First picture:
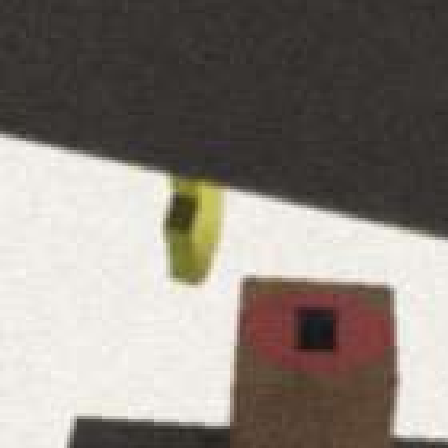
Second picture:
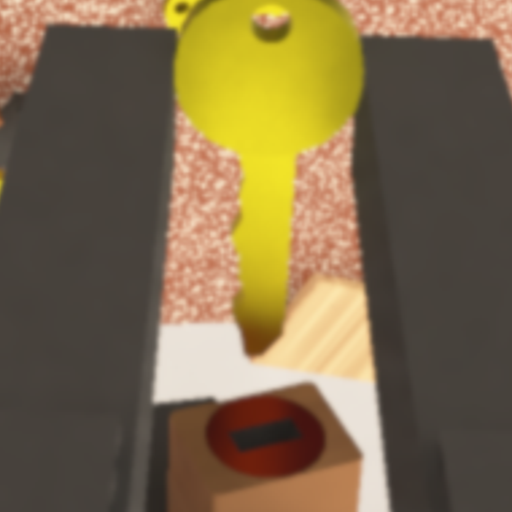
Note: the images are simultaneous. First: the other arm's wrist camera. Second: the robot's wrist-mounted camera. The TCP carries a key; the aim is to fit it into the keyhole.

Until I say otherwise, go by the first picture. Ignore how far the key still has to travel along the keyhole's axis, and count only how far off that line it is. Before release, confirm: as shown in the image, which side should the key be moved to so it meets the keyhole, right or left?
Right

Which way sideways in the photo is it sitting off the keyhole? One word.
left

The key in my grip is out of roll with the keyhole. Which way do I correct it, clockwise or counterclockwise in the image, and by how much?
Counterclockwise, by 23°.

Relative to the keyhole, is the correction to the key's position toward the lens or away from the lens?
Toward the lens
